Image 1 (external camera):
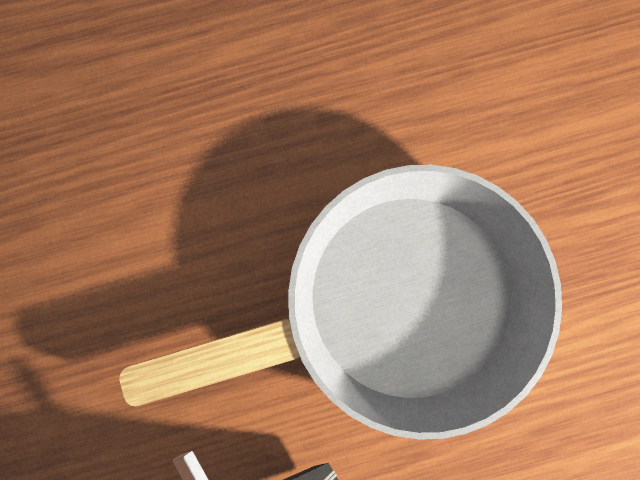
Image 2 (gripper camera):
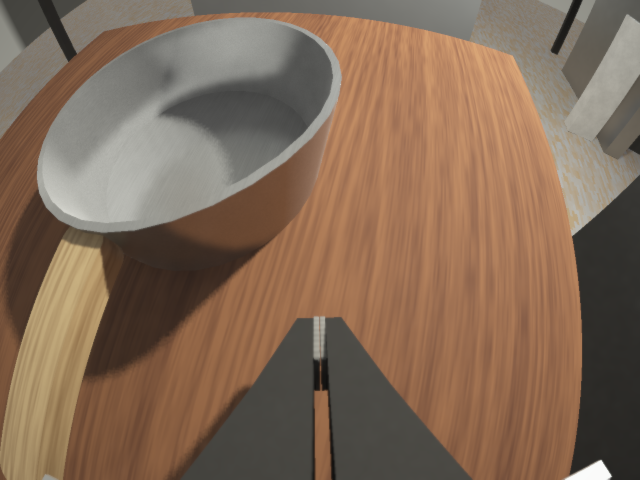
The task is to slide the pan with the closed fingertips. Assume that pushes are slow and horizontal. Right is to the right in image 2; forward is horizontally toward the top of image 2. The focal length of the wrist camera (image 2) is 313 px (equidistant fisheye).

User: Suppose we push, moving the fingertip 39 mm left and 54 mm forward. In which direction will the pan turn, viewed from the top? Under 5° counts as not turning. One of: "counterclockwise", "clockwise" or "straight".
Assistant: straight
